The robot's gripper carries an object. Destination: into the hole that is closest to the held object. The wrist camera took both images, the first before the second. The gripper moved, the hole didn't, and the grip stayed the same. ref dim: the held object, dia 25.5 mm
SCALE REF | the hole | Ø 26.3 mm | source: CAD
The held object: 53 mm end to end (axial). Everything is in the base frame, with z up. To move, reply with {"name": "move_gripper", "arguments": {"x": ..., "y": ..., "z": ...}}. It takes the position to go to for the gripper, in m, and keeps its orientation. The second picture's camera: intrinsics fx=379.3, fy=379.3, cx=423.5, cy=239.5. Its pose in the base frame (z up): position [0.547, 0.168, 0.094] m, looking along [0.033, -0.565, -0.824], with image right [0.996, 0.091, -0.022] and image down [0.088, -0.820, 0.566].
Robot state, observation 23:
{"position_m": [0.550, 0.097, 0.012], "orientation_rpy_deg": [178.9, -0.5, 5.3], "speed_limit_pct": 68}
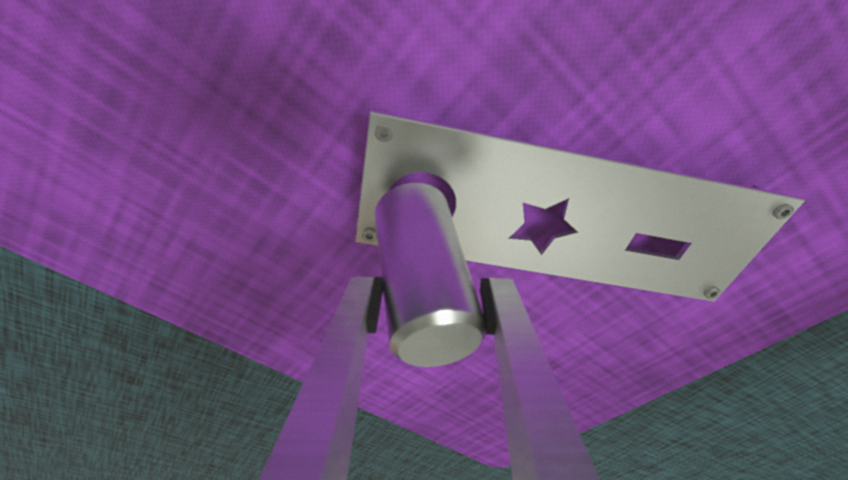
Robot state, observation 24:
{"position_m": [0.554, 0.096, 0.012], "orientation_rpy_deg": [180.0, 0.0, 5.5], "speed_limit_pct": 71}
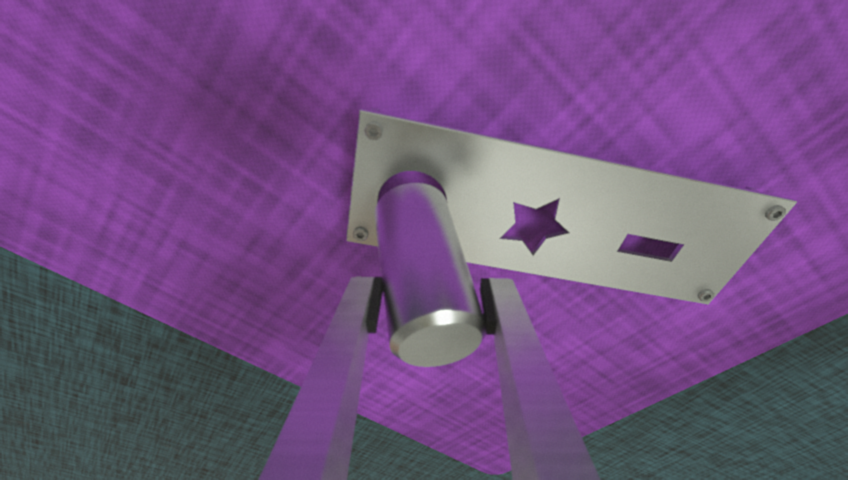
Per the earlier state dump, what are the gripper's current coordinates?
[0.554, 0.096, 0.012]

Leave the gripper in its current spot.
{"name": "move_gripper", "arguments": {"x": 0.554, "y": 0.096, "z": 0.012}}

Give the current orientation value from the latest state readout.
[180.0, 0.0, 5.5]

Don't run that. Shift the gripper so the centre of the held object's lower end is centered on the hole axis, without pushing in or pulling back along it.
{"name": "move_gripper", "arguments": {"x": 0.554, "y": 0.093, "z": 0.012}}
